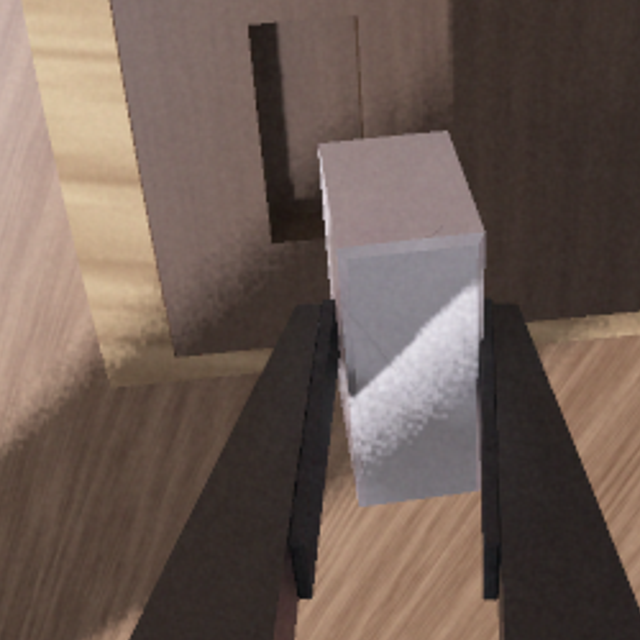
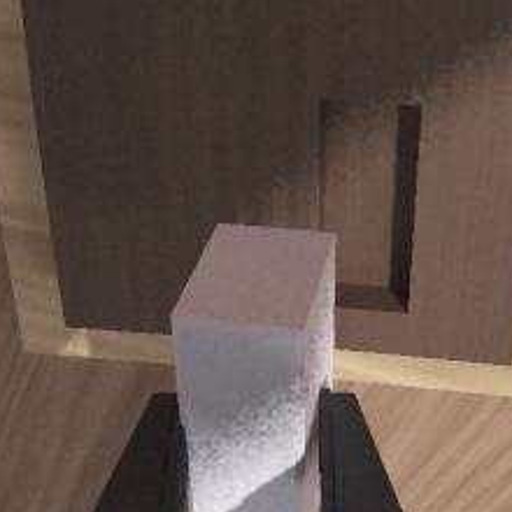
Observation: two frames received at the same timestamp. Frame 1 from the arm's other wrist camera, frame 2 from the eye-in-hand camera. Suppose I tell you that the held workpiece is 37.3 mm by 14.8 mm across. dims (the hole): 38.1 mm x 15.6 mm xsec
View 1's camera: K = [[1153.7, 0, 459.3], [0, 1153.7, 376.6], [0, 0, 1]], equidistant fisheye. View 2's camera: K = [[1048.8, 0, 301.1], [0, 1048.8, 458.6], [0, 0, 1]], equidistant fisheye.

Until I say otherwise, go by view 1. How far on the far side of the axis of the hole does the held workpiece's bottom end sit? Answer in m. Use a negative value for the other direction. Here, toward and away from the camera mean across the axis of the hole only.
-0.001

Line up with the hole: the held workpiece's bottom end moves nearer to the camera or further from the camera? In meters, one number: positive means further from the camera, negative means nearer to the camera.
0.001

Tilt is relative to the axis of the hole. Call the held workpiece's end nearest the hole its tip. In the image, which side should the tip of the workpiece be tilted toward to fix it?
Right

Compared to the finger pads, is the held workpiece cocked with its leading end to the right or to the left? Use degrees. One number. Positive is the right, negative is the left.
-11

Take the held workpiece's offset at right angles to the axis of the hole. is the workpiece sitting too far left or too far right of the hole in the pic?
too far right

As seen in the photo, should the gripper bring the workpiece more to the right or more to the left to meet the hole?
It should bring it more to the left.
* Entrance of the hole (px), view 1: (311, 135)
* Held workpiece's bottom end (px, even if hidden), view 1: (388, 265)
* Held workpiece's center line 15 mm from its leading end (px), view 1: (406, 342)
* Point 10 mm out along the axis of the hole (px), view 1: (314, 169)
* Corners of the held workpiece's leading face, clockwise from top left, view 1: (325, 145), (439, 134), (442, 368), (344, 380)
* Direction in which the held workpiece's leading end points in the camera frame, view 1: [-0.18, -0.65, 0.74]
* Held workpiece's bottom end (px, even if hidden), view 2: (279, 346)
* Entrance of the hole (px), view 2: (366, 211)
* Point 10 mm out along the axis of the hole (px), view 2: (359, 240)
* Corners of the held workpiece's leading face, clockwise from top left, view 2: (227, 226), (330, 235), (326, 451), (237, 441)
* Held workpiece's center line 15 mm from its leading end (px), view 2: (255, 416)
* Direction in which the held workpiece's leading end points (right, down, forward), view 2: [0.18, -0.66, 0.73]
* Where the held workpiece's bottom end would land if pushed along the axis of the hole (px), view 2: (318, 217)
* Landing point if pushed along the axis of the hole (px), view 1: (362, 120)
